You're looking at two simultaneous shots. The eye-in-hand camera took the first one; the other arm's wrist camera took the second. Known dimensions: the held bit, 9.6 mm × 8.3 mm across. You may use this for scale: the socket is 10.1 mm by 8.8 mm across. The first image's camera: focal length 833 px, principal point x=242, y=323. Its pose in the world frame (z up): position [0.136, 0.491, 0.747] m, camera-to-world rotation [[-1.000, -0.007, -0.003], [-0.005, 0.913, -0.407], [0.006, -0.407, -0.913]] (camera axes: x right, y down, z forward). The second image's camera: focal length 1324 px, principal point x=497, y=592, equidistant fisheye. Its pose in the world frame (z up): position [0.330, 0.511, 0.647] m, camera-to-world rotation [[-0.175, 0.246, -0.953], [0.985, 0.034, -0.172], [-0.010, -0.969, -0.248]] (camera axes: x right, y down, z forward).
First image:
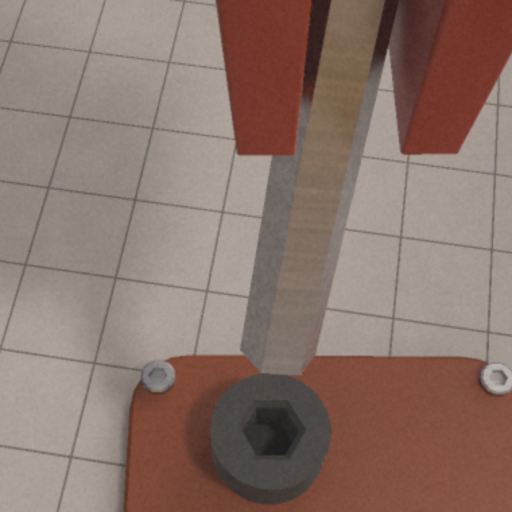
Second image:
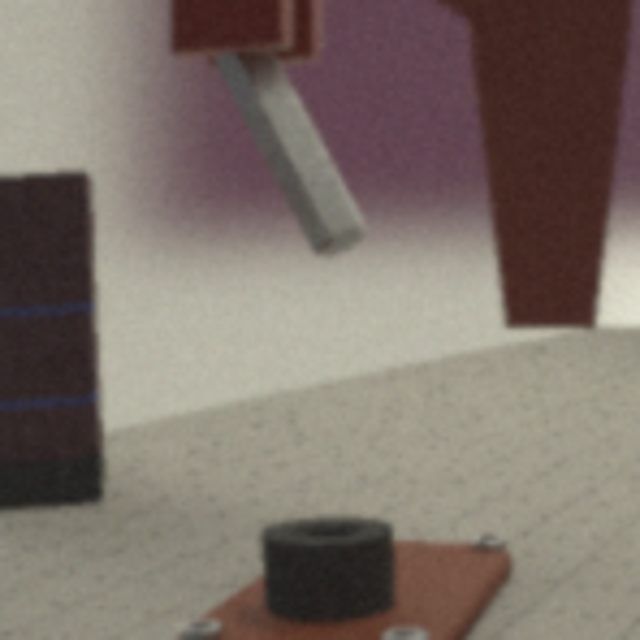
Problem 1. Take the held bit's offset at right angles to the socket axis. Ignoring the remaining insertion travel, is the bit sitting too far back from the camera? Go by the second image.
No.
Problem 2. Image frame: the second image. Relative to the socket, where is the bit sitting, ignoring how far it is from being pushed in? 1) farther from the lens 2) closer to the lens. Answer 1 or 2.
2
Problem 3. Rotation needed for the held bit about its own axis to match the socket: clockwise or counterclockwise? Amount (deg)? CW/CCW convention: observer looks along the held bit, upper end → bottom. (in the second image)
clockwise, 1 deg
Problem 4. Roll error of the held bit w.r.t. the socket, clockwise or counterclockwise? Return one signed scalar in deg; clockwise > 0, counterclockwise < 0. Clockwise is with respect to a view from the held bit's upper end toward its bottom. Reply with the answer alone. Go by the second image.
-1
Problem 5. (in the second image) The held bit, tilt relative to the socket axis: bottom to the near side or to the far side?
near side
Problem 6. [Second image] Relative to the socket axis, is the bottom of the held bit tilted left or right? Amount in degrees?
right, 25 deg
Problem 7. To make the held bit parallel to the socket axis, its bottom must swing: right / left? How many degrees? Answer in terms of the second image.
left, 25 deg
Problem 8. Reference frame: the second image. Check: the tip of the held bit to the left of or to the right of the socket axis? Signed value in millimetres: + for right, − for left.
3.6
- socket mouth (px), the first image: x=270, y=429
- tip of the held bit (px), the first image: x=277, y=356
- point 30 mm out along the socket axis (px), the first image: x=278, y=368
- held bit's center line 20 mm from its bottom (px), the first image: x=304, y=217
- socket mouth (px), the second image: x=327, y=529
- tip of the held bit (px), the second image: x=342, y=245
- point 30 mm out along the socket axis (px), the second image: x=321, y=342
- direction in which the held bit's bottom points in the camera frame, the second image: [0.46, 0.89, 0.02]
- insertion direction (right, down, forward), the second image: [0.01, 0.97, 0.25]
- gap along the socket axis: 45.2 mm
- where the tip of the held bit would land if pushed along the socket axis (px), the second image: x=350, y=531
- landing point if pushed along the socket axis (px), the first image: x=265, y=452
